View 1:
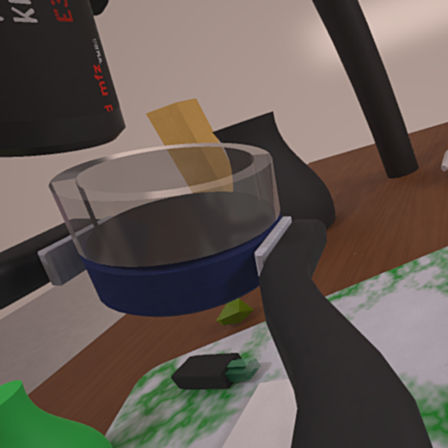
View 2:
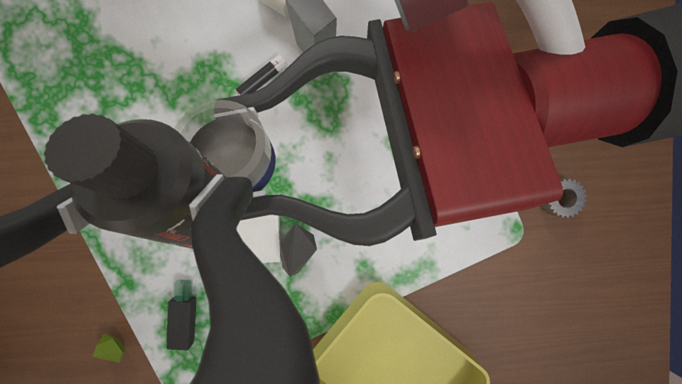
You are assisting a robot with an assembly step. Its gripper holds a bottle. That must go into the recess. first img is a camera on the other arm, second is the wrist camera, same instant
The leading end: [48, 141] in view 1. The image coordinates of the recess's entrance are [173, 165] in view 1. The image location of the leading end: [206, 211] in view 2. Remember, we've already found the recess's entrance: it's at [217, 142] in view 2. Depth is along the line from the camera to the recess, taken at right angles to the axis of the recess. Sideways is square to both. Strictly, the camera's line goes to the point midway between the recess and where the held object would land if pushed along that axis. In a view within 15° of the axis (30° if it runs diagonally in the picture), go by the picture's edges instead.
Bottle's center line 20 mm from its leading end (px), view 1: [3, 30]
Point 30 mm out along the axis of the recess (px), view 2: [178, 102]
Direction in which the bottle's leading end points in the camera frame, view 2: [-0.01, 0.28, 0.96]
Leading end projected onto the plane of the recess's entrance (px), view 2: [209, 212]
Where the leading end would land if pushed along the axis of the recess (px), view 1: [54, 157]
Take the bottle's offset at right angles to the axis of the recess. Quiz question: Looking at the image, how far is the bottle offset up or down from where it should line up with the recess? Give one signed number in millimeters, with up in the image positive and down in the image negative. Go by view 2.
-27.4 mm
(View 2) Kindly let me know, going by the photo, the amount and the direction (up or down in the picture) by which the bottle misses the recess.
Down, 27.4 mm
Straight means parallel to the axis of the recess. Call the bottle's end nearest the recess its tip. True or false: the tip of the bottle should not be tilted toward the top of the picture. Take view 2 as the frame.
False
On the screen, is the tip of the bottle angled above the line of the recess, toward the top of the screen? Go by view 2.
No
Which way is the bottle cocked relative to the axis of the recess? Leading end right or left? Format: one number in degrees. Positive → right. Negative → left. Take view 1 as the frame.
-1
